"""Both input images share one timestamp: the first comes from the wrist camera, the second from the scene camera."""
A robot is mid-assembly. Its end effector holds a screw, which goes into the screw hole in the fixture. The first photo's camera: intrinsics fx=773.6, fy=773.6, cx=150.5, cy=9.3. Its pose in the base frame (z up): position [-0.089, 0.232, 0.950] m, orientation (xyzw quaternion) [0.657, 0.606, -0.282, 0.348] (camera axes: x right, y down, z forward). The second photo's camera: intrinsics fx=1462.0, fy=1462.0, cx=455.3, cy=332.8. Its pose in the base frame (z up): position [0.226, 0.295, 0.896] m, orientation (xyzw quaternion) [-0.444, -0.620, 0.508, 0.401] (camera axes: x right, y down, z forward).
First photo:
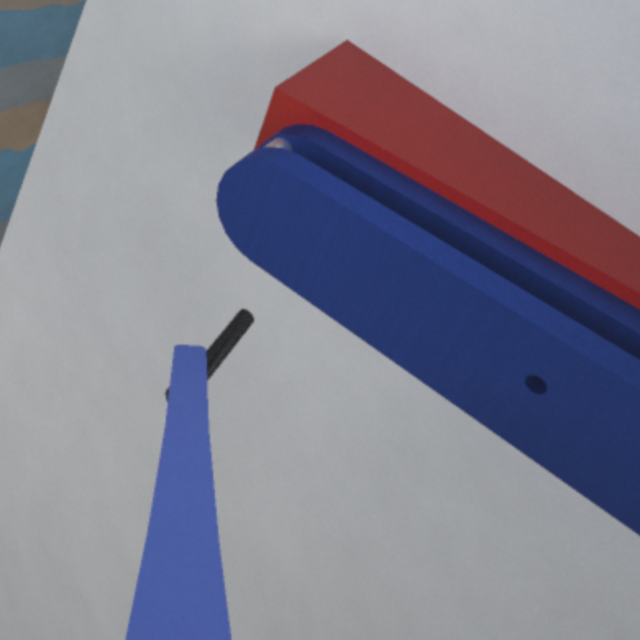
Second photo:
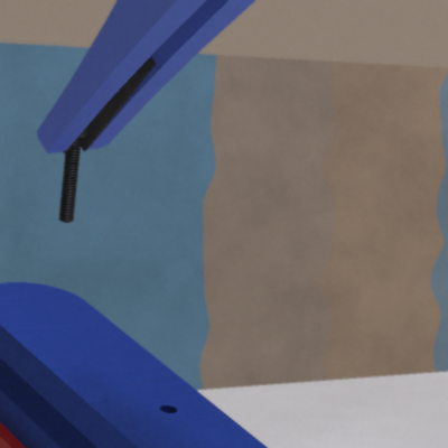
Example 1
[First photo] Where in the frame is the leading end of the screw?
(246, 315)

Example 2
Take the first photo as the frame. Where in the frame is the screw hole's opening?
(535, 384)

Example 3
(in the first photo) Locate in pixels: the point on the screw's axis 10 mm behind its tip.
(214, 355)

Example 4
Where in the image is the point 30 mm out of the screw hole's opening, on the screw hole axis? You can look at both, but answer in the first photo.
(481, 524)

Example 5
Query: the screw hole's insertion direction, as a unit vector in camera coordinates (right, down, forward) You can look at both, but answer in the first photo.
[0.61, -0.24, 0.76]

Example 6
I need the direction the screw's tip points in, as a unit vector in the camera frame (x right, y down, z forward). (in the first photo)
[0.59, -0.33, 0.74]

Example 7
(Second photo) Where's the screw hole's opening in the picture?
(168, 409)

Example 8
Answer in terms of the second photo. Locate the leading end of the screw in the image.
(66, 220)

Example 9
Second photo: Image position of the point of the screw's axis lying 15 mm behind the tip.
(72, 149)

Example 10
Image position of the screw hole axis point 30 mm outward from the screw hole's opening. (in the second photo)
(195, 261)

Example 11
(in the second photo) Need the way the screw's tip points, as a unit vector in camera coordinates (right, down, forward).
[-0.20, 0.88, 0.43]

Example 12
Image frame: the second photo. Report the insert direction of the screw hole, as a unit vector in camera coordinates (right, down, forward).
[-0.23, 0.91, 0.35]

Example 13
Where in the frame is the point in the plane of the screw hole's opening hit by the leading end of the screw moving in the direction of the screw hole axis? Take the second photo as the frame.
(51, 323)

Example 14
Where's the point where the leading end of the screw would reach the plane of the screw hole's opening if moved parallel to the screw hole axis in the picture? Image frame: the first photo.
(309, 251)

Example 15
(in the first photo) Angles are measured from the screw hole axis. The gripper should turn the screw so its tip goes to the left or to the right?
So the tip goes to the right.

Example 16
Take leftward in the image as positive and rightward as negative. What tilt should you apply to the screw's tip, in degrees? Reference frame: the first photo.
-3°

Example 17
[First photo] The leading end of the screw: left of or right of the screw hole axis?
left

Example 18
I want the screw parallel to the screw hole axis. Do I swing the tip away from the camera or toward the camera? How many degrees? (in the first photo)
away, 4 deg
